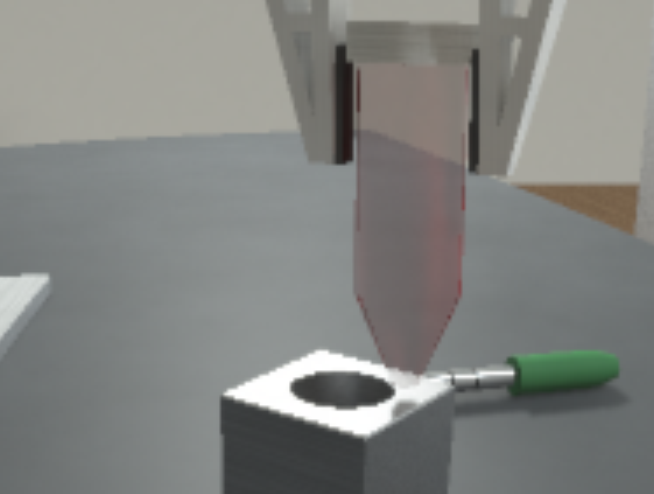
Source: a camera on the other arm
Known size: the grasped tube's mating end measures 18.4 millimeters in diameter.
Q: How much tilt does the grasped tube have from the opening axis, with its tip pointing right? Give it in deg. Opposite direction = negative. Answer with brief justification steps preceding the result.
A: Tip at x=404, y=384
50 mm back along its center line: x=412, y=99
If it were straight, that would be at x=418, y=100
The difference has a component of 5.6 px left
At about 6.04 px/mm, that's 5.6 / 6.04 = 0.9 mm
Its rear end leans asin(0.9 / 50) = 1° that way, so its tip points right
Final answer: 1
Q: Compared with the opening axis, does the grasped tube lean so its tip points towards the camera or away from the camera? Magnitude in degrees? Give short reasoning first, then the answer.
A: If it were straight, the grasped tube would be seen about 69° from end-on
It's seen about 72° from end-on
Its rear end leans 72 - 69 = 3° away from the camera, so its tip points towards the camera
Final answer: towards, 3°
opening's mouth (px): x=342, y=389
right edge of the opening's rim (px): x=396, y=391
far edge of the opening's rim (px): x=344, y=370
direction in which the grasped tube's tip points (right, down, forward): [-0.01, 0.93, 0.36]
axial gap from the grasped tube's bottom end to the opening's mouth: 2.2 mm
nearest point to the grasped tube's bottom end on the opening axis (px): x=342, y=377
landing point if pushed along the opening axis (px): x=404, y=395
